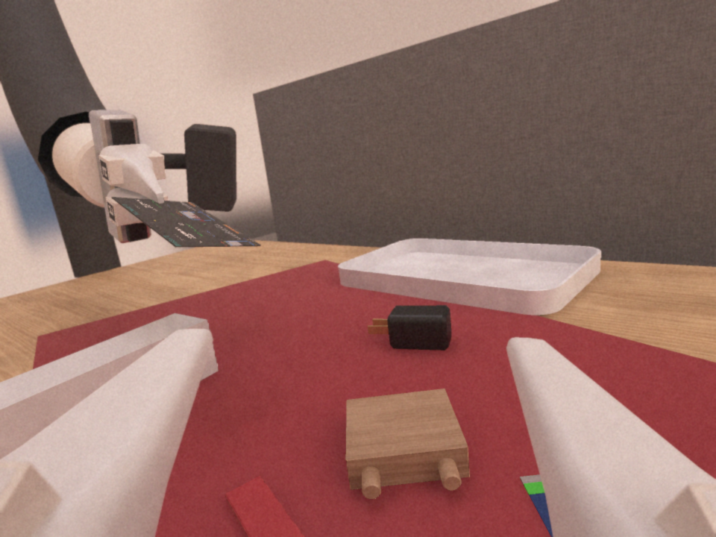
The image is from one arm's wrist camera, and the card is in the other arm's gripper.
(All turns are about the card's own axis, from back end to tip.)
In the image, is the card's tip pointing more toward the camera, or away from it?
toward
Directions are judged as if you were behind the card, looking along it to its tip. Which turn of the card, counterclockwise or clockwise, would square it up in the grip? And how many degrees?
clockwise, 13.5°
